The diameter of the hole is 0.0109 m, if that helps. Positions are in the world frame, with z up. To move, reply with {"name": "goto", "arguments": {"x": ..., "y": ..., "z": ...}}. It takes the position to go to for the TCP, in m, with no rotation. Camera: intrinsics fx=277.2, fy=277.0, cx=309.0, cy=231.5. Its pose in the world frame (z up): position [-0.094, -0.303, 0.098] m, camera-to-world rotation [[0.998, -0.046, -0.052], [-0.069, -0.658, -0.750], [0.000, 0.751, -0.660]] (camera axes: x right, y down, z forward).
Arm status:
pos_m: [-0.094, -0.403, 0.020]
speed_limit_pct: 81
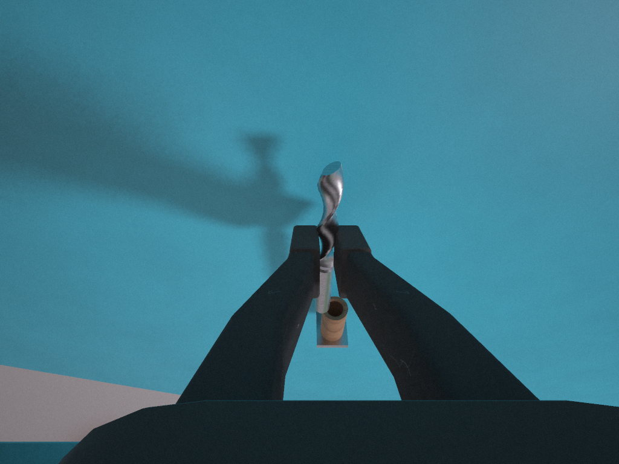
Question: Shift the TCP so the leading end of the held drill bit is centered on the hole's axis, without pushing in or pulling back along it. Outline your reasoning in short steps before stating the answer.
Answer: Now at [-0.094, -0.403, 0.020]
Move by [0.009, -0.001, -0.004]
x: -0.094 + 0.009 = -0.085
y: -0.403 - 0.001 = -0.404
z: 0.020 - 0.004 = 0.016
=> {"name": "goto", "arguments": {"x": -0.085, "y": -0.404, "z": 0.016}}
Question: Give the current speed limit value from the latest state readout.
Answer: 81%
